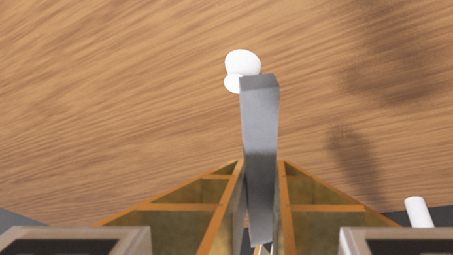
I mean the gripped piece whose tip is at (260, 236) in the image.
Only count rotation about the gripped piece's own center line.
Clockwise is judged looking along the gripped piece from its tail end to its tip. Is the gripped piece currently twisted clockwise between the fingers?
No
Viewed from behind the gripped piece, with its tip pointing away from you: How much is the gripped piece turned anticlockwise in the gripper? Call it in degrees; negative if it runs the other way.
16
